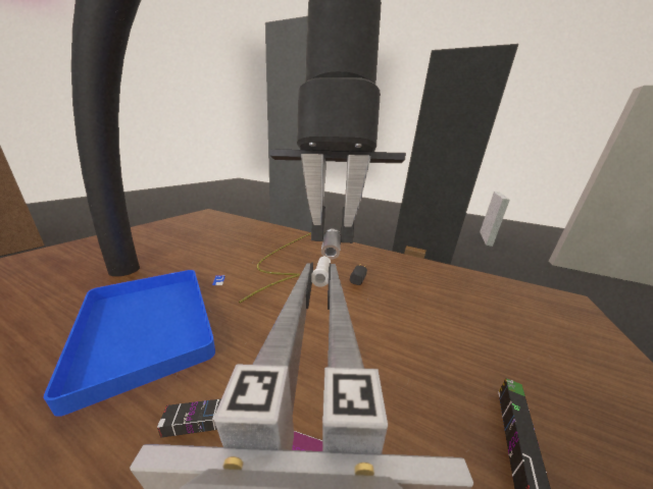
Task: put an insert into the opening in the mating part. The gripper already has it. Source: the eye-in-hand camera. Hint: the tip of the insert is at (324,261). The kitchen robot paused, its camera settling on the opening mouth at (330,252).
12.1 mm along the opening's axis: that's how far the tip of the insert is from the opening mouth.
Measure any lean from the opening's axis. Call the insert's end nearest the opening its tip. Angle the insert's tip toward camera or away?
toward
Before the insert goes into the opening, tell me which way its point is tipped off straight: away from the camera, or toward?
Away
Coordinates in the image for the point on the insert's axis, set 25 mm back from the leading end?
(320,275)
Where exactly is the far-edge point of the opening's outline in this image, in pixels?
(329,256)
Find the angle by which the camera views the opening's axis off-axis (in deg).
40.0 degrees
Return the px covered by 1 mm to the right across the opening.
1.2
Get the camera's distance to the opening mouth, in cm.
19.2 cm
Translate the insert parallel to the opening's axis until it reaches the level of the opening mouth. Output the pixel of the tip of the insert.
(326,252)
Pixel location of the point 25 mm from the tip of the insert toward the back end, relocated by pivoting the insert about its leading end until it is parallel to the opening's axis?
(320,286)
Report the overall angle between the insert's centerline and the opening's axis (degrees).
20.2 degrees
